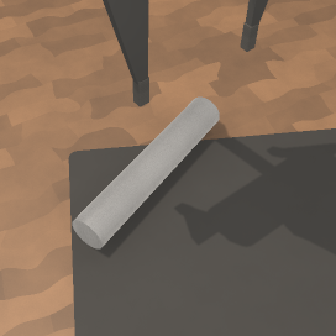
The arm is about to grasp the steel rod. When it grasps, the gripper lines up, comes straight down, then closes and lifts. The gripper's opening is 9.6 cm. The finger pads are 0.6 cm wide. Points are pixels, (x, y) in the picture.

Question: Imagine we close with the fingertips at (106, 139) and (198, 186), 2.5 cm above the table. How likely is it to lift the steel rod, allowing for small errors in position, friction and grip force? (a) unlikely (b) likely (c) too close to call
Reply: a
